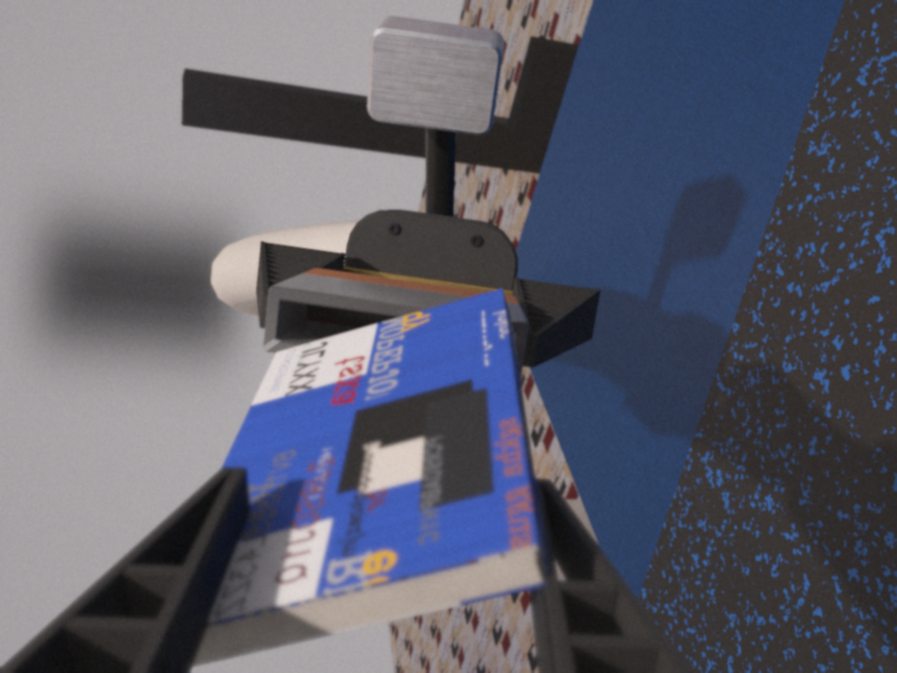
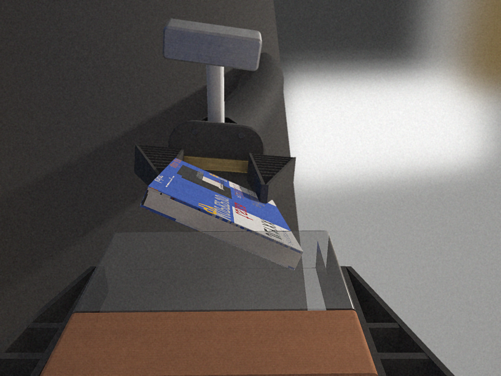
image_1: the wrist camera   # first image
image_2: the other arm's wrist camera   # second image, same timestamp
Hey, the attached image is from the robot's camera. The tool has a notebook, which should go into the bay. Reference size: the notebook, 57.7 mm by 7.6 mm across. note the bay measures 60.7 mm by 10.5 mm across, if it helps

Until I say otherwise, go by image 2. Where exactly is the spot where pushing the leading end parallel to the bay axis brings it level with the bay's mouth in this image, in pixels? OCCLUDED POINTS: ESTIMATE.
[221, 247]
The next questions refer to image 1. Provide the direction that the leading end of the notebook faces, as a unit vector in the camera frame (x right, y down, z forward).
[0.01, -0.42, 0.91]
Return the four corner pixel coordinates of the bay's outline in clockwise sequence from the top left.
[280, 300], [514, 333], [508, 373], [276, 340]
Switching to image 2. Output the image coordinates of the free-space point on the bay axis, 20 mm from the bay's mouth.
[224, 223]
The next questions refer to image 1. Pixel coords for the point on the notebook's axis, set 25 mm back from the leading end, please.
[383, 383]
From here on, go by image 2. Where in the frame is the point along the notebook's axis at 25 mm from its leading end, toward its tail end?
[222, 213]
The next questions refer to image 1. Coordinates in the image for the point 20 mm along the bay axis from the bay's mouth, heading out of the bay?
[386, 351]
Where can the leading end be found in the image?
[392, 334]
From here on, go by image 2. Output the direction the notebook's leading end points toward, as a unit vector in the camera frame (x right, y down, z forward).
[0.07, 0.17, -0.98]
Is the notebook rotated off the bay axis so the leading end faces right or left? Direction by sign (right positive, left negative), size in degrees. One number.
2
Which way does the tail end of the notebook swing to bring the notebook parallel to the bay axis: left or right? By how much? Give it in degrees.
2° right
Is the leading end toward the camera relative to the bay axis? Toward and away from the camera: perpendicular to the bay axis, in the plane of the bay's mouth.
Yes
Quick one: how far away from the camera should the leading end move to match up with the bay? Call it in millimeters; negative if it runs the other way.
2.6
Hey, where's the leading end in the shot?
[223, 229]
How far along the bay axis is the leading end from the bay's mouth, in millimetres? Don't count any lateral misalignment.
10.9 mm
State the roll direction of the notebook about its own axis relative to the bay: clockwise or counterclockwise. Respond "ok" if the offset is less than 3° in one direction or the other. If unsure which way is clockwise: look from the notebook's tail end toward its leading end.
Counterclockwise
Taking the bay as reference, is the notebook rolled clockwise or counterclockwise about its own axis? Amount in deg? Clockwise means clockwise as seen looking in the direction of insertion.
25° counterclockwise
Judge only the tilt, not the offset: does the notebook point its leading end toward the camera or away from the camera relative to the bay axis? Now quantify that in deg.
15° toward
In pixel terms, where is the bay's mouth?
[222, 254]
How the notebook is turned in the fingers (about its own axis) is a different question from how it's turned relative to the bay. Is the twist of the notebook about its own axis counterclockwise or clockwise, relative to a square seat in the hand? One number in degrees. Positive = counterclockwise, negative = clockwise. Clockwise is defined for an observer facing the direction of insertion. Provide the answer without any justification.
19
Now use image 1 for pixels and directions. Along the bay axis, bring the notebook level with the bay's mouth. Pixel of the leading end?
[396, 327]
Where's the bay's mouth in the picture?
[395, 337]
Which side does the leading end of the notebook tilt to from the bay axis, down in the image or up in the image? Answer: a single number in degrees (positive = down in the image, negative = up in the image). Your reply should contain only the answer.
-15
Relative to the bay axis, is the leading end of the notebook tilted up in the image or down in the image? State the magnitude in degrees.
15° up
